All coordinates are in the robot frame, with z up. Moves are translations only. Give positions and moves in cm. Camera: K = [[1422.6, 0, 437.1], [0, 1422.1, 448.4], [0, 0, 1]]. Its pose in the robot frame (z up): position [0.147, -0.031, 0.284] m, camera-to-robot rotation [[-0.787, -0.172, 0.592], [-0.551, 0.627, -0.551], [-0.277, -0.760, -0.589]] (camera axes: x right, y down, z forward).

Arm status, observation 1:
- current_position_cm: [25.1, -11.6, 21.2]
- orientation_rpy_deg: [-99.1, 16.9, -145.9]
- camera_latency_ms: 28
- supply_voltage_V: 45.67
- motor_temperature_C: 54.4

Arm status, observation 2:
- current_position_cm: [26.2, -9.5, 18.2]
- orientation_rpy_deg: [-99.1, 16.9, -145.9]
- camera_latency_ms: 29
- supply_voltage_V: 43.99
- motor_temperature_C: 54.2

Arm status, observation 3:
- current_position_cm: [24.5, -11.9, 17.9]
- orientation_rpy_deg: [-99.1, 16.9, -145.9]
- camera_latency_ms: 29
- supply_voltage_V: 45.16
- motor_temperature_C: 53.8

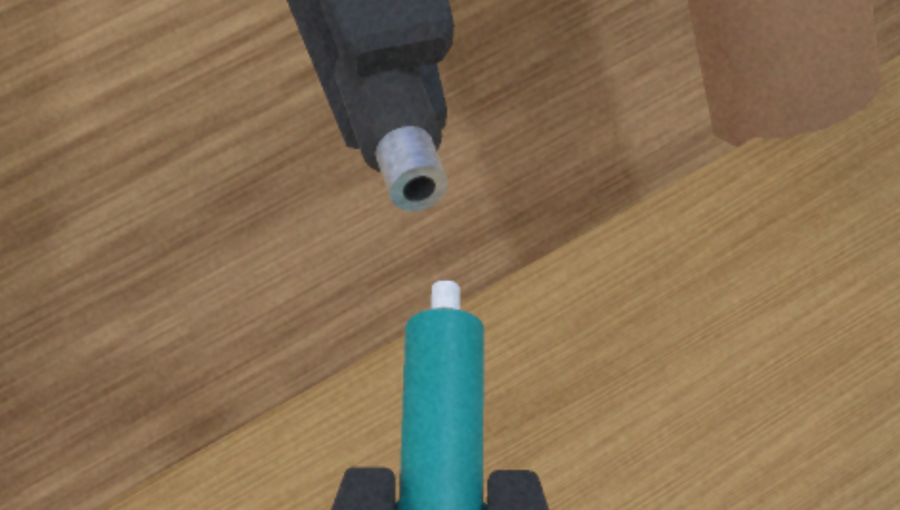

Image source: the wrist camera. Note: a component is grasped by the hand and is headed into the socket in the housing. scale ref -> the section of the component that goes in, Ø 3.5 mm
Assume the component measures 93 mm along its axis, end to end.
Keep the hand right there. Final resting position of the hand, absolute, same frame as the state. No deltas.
[24.5, -11.9, 17.9]
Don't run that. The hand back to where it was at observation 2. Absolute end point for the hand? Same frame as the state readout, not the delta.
[26.2, -9.5, 18.2]
